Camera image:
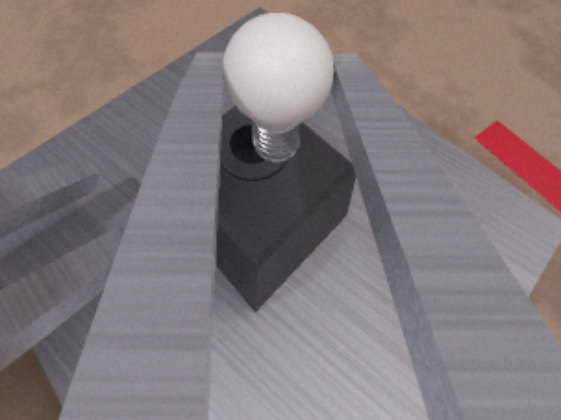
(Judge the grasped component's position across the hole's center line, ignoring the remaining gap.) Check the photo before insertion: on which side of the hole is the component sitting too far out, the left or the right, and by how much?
The right, 7.4 mm

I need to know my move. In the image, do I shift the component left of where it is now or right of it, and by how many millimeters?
Left of it, 7.4 mm

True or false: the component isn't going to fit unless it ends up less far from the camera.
False

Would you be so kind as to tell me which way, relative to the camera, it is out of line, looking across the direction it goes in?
Toward the camera

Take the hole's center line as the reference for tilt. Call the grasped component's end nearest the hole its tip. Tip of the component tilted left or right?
Right

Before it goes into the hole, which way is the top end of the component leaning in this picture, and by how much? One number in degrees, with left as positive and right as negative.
2°

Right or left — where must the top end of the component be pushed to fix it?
It must be pushed to the right.
